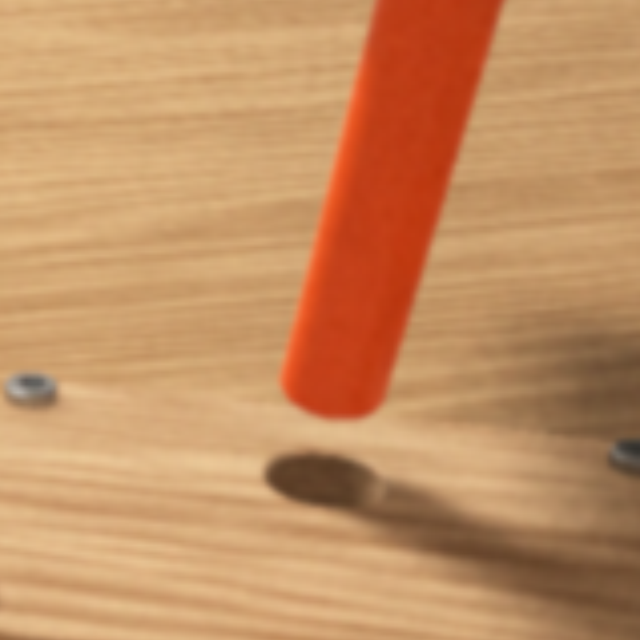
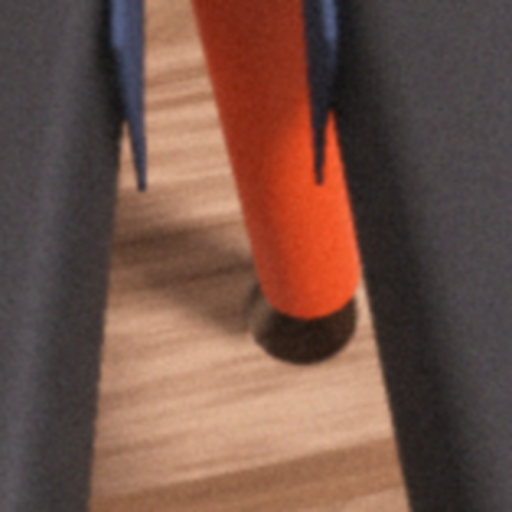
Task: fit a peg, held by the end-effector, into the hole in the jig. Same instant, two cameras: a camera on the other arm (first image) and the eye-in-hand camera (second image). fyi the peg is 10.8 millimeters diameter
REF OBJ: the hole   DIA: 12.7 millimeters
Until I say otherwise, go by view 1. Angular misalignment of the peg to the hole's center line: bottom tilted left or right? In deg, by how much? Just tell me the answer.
left, 4.8°

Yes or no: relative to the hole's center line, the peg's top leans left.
no

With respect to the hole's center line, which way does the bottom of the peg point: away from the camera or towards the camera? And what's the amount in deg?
away, 14.6°

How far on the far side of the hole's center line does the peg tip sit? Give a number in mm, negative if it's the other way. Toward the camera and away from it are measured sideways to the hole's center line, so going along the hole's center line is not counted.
-0.5
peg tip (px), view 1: (333, 385)
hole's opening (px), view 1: (326, 478)
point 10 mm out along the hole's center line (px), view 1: (340, 390)
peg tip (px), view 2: (309, 275)
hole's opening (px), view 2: (301, 312)
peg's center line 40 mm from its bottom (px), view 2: (259, 32)
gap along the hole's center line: 10.7 mm
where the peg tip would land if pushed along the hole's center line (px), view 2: (307, 307)
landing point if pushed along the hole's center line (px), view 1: (318, 479)
